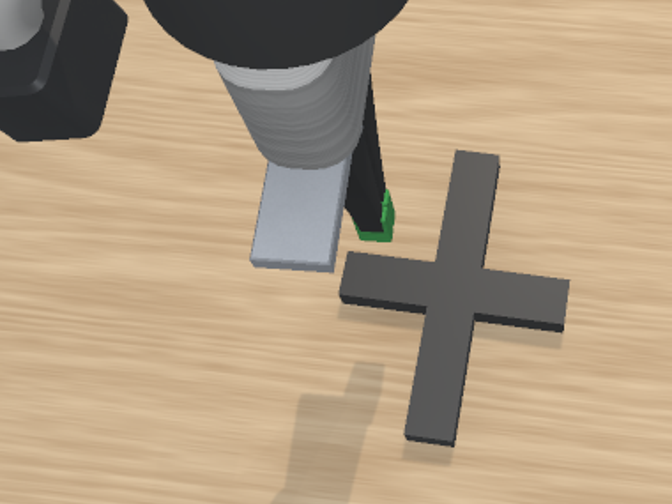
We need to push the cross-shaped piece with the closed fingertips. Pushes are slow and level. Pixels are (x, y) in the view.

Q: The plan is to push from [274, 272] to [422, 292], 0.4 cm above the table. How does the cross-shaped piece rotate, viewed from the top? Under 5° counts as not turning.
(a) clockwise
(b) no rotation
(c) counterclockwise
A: b
